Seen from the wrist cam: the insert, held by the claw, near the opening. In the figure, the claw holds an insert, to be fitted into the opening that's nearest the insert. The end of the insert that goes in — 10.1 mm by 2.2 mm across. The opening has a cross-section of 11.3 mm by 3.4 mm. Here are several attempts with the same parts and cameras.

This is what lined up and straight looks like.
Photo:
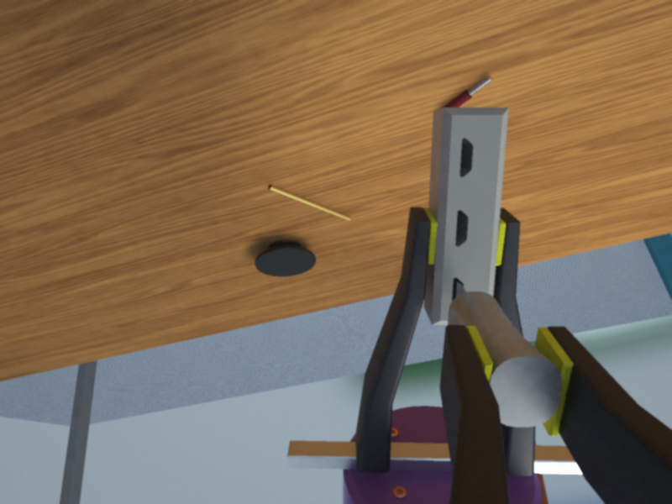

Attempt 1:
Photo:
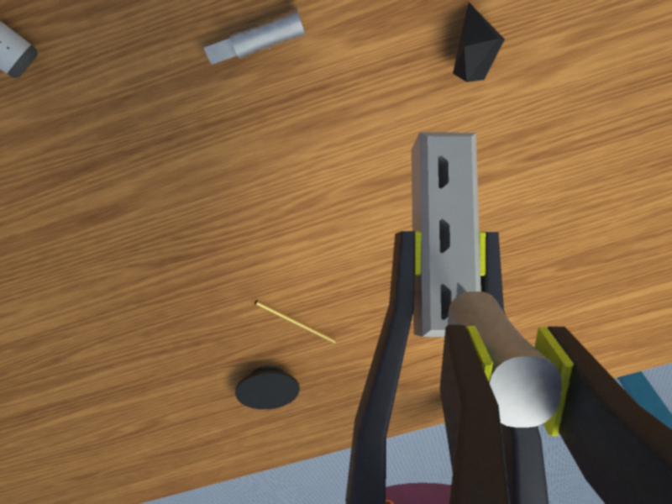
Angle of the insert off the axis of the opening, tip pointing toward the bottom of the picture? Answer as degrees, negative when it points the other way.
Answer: -21
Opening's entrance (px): (446, 301)
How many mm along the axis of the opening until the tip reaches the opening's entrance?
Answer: Unclear from nearly end-on: probably 0 to 16 mm. A side view would settle it.
